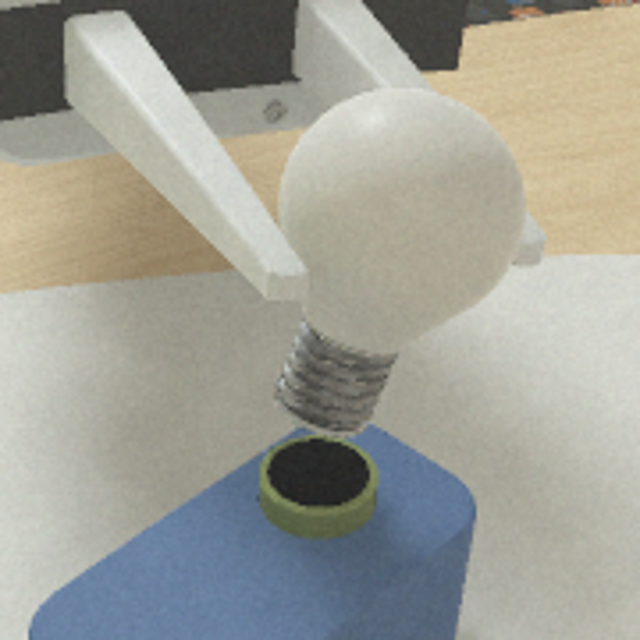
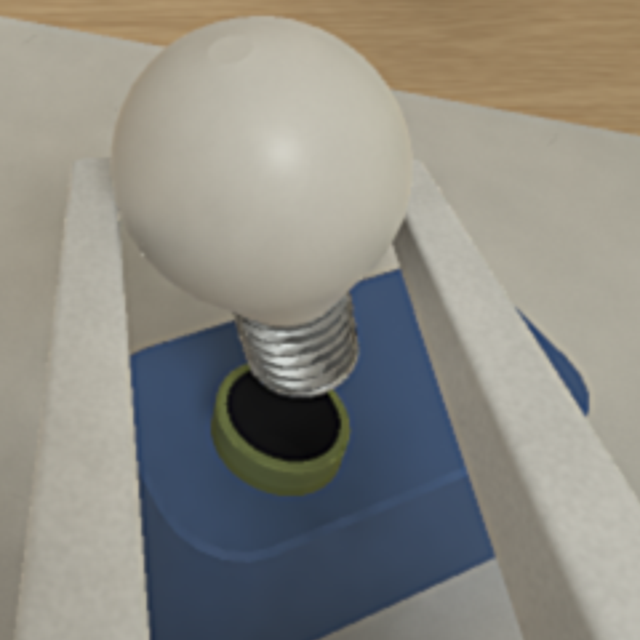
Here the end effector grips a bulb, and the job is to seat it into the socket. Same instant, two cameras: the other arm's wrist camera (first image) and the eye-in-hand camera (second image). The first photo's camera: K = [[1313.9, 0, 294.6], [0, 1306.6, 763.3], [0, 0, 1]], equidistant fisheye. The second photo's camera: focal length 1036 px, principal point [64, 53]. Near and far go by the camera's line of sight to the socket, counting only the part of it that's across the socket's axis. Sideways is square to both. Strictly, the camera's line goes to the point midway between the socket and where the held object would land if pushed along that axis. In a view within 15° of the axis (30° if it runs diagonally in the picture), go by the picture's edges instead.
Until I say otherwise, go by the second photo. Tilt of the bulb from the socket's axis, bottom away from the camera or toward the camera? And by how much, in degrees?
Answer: away, 10°

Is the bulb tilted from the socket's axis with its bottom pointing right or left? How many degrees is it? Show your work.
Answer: Bottom at [302, 350]
50 mm back along its center line: [241, 97]
If it were straight, that would be at [380, 74]
The difference has a component of 125.4 px left
At about 8.44 px/mm, that's 125.4 / 8.44 = 14.9 mm
Its top leans asin(14.9 / 50) = 17° that way, so its bottom points right
Answer: right, 17°
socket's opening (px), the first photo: [318, 472]
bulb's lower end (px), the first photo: [319, 411]
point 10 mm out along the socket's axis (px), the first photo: [320, 429]
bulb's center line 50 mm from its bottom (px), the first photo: [428, 143]
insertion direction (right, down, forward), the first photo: [-0.02, 0.57, 0.82]
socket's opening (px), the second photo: [283, 412]
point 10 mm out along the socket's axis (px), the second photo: [295, 369]
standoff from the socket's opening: 14.2 mm
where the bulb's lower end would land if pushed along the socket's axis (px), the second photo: [285, 411]
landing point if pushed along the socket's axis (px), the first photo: [317, 473]

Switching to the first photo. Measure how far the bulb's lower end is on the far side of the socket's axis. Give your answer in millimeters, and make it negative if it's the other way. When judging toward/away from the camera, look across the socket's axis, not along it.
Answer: -0.2
